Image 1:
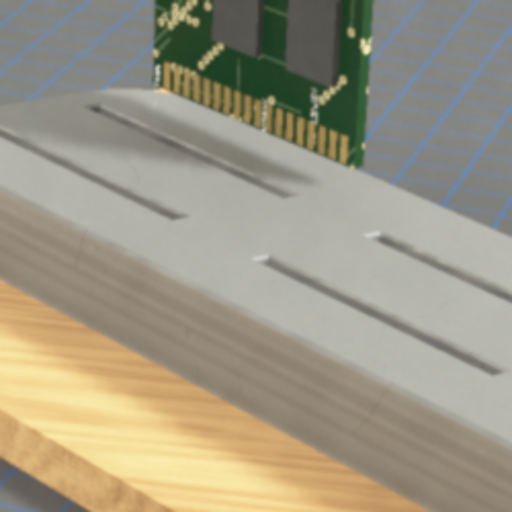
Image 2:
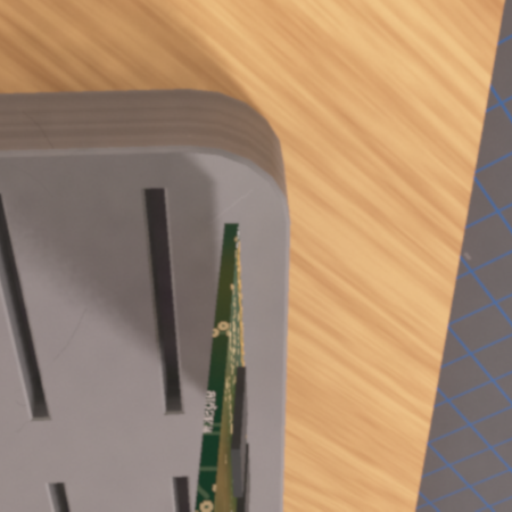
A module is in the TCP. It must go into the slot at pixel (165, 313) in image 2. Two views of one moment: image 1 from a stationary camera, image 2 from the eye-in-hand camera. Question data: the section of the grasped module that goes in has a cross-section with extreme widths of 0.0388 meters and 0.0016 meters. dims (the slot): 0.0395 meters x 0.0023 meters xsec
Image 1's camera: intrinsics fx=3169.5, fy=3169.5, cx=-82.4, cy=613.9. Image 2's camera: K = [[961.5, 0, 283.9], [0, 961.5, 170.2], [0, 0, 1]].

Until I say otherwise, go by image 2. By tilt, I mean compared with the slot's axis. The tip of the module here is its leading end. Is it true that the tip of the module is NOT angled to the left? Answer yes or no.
yes

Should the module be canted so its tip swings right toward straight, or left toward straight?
Left

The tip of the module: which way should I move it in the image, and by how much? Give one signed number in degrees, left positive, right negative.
5°

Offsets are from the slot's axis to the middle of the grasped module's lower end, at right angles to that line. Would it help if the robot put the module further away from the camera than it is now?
No

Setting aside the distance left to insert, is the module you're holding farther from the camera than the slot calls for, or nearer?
Farther

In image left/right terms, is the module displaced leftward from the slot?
No
